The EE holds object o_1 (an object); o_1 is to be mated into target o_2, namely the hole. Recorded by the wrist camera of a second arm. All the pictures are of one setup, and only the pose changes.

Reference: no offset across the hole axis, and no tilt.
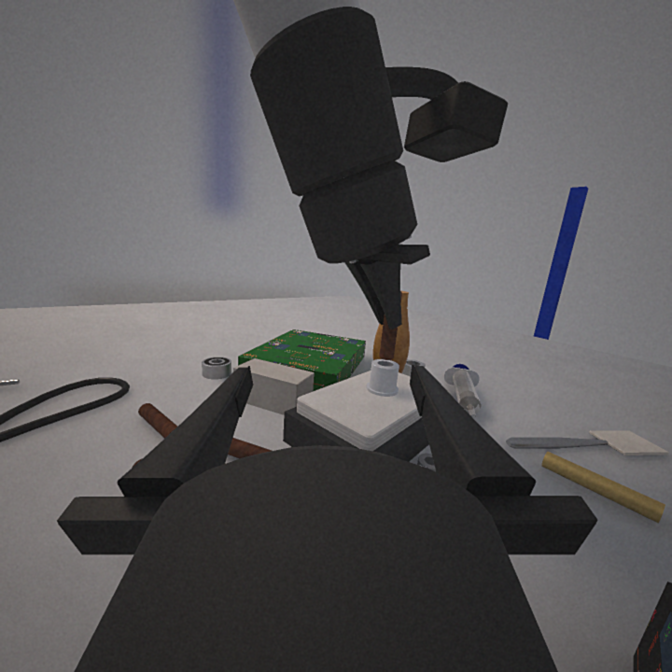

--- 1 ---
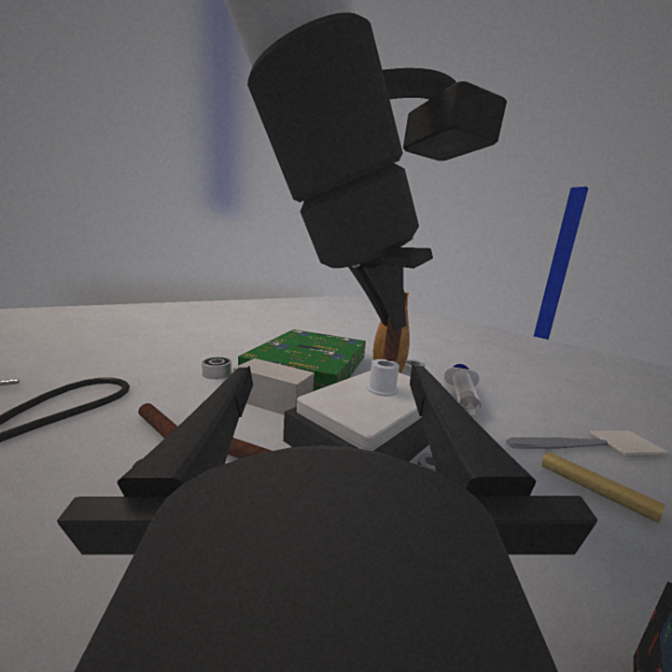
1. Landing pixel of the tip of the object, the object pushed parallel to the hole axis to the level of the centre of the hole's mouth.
[389, 363]

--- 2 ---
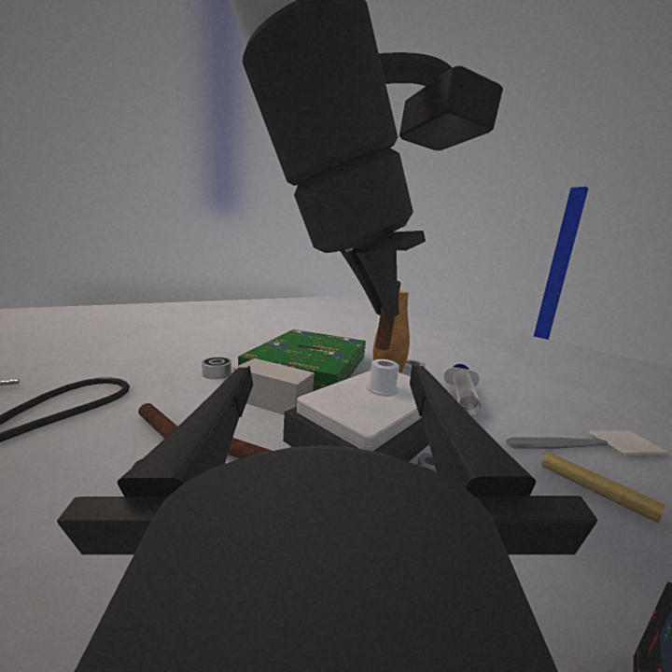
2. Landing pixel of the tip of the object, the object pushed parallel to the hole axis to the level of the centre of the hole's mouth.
[380, 362]

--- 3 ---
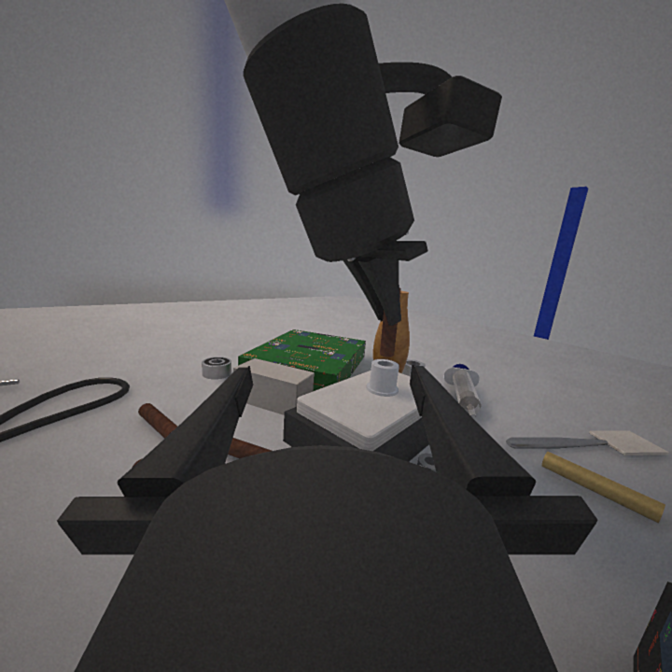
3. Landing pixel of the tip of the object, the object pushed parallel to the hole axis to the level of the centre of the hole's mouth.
[385, 363]

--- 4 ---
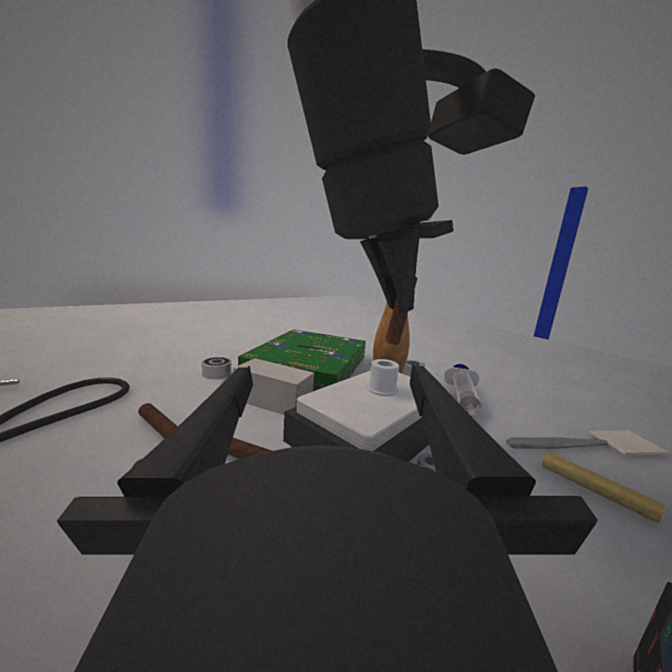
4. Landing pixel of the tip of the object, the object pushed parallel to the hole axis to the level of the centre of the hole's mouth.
[389, 362]

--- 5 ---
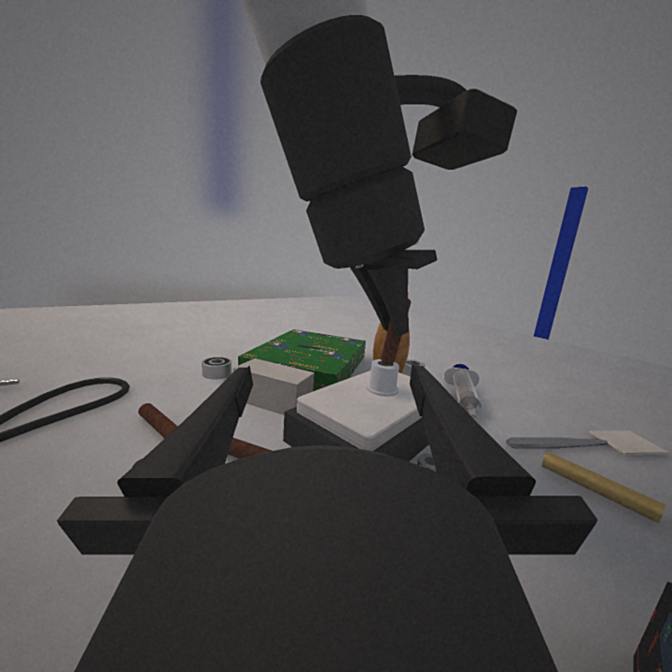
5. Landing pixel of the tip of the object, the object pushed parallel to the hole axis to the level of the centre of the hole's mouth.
[386, 362]

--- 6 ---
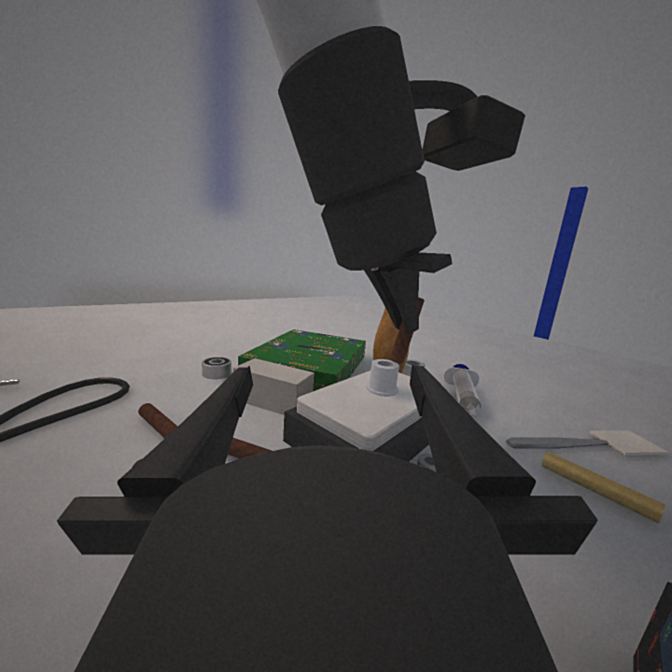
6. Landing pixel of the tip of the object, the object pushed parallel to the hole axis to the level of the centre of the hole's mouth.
[396, 362]

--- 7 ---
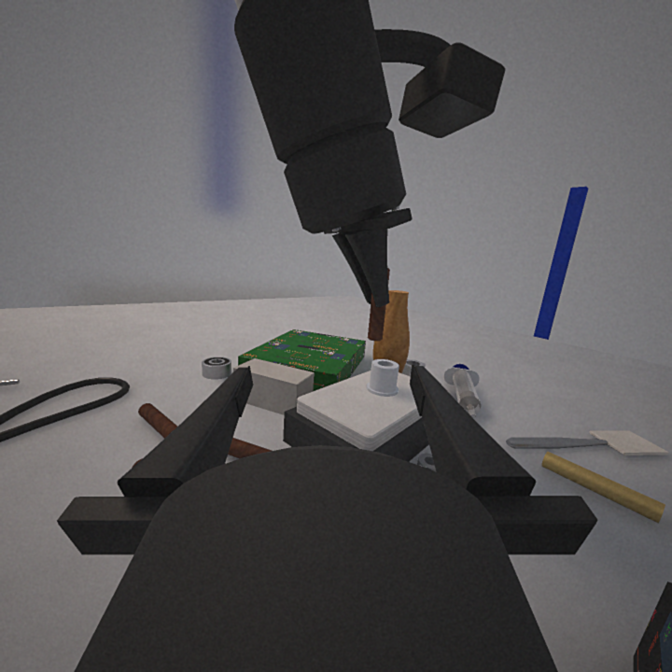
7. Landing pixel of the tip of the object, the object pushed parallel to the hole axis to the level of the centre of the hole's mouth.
[371, 365]
